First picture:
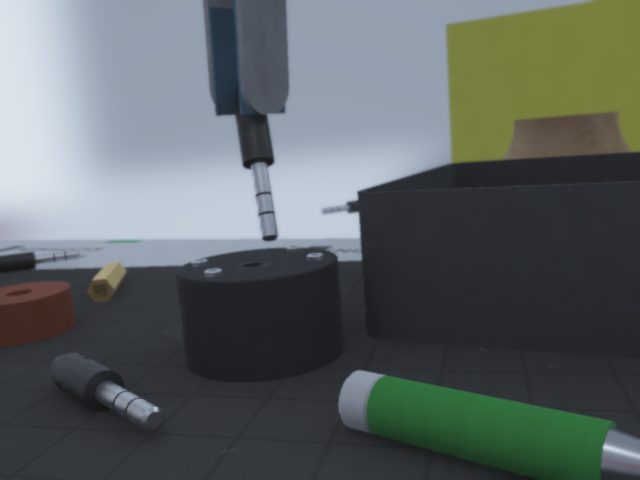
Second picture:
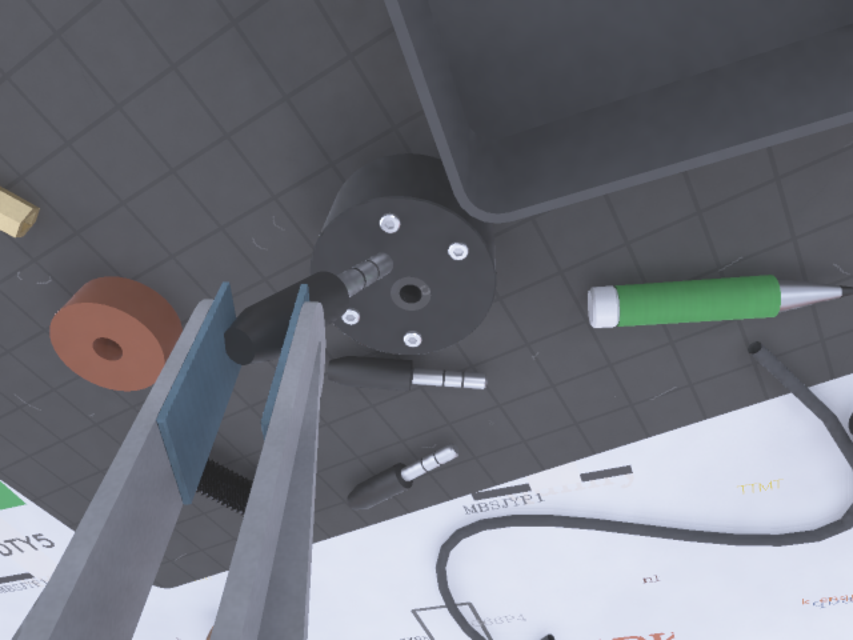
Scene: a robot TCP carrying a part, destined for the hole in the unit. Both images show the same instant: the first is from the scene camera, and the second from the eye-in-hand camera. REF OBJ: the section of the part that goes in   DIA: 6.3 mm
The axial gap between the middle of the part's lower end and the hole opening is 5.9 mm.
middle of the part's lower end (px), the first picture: [270, 239]
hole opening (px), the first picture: [252, 264]
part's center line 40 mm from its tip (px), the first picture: [254, 139]
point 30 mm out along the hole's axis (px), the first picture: [244, 177]
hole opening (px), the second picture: [410, 294]
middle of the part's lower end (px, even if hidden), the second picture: [384, 262]
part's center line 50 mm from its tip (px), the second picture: [277, 324]
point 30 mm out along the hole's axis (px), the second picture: [400, 356]
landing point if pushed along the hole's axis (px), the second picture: [387, 252]
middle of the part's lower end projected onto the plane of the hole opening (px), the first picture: [271, 255]
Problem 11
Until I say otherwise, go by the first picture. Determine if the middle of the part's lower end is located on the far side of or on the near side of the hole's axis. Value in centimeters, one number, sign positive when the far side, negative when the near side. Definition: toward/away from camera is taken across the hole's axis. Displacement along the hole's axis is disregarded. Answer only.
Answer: 1.43
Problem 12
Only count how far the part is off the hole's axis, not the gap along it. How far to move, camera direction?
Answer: 14.3 mm toward the camera.
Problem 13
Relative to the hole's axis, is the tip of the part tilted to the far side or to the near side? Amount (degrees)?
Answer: near side, 24 deg
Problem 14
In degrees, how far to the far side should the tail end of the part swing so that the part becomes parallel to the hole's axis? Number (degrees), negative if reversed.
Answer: -24
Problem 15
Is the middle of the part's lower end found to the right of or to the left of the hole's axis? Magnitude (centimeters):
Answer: right, 0.70 cm
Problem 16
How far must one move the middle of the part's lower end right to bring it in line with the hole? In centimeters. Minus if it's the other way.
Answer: -0.70
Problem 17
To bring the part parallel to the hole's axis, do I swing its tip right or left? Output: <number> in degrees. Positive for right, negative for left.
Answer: -3
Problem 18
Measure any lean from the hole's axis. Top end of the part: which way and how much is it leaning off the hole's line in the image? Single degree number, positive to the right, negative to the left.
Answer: -3°
